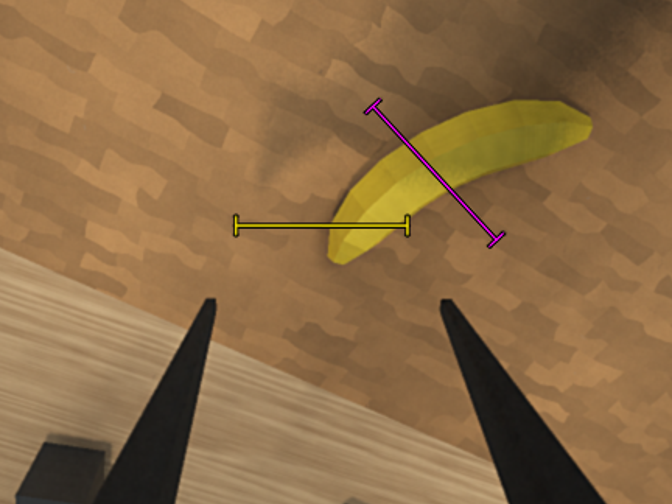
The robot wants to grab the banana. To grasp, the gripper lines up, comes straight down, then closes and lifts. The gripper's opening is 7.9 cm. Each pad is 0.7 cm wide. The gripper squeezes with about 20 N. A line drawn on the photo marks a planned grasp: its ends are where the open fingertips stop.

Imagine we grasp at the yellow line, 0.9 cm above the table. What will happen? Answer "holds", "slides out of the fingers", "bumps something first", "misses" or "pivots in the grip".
slides out of the fingers
